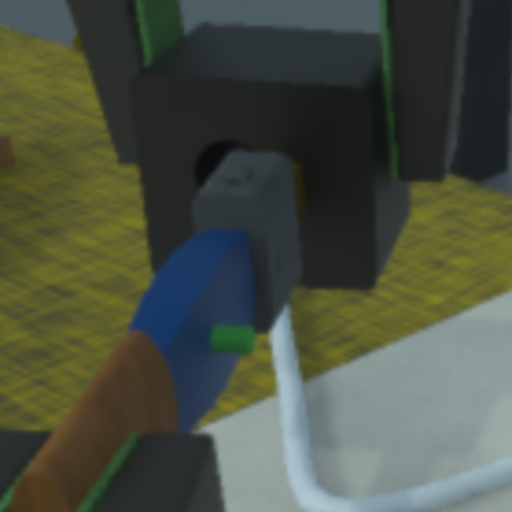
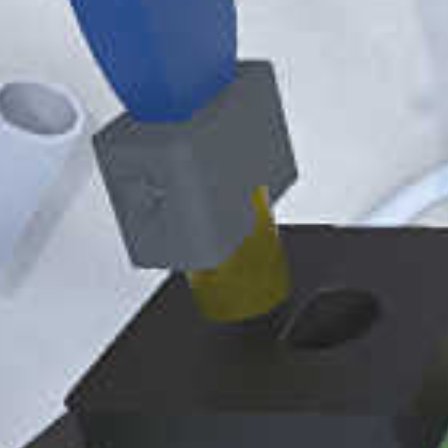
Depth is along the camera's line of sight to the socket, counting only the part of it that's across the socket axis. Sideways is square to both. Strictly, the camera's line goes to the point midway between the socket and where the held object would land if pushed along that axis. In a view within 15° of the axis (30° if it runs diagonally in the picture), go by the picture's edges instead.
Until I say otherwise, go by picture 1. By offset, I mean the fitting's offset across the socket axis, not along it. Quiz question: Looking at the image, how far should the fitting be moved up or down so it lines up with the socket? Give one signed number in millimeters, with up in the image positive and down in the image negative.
+0.7 mm
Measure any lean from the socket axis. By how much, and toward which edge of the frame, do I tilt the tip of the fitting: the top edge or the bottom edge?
2.9° toward the bottom edge
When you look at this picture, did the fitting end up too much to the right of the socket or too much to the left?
right
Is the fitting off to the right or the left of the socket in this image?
The right
